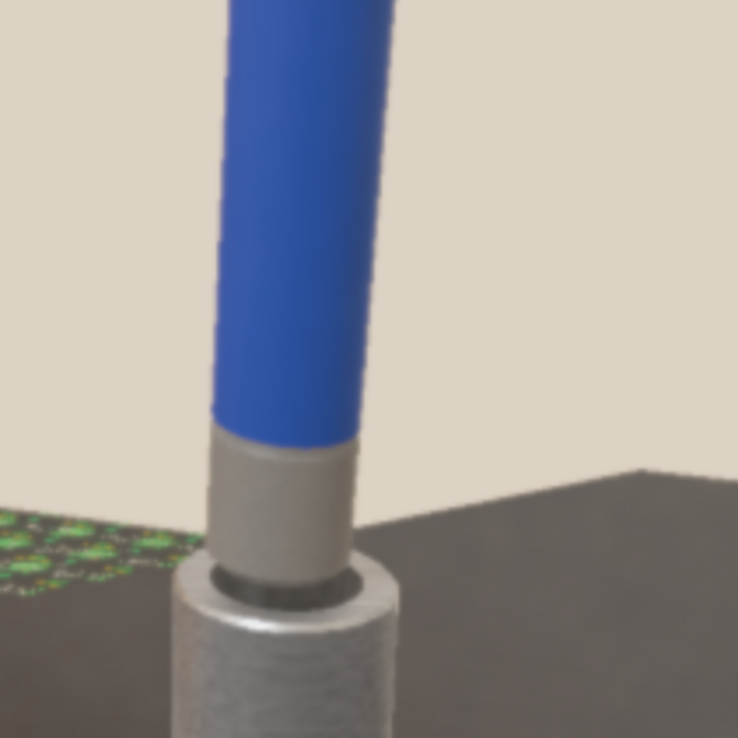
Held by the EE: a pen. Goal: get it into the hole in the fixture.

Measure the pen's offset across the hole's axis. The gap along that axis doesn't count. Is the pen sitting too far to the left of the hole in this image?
Yes
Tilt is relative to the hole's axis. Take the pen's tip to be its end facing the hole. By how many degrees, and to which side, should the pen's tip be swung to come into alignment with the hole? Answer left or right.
2 degrees, right
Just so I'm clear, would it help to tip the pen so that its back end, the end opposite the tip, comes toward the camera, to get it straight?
No
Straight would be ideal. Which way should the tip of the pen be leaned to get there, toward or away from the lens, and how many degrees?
Toward the lens, 2°
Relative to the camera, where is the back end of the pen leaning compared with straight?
Toward the camera
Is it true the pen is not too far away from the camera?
Yes
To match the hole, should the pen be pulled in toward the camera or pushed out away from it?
Pushed out
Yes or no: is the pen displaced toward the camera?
Yes
